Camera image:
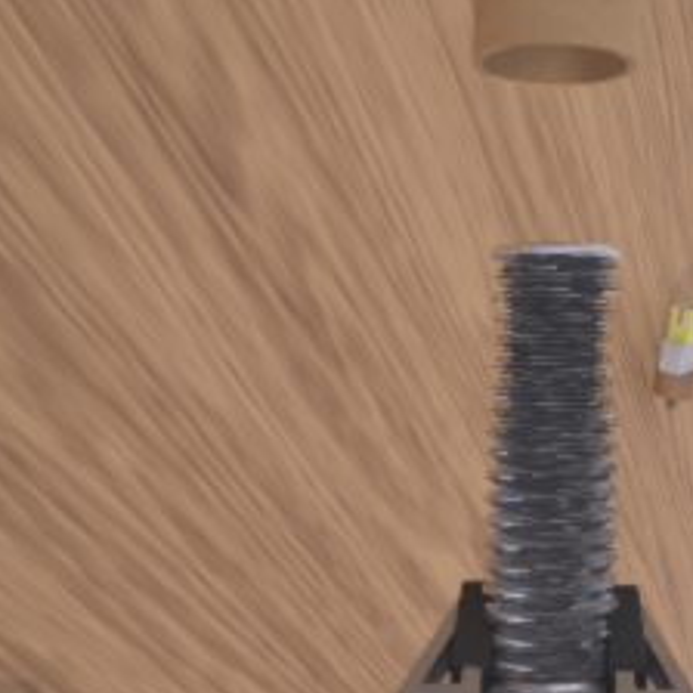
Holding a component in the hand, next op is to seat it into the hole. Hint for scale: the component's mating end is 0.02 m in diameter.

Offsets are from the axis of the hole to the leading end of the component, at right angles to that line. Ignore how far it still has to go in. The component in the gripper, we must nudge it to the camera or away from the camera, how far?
To the camera, 5.2 mm.
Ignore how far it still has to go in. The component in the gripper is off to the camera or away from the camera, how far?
Away from the camera, 5.2 mm.
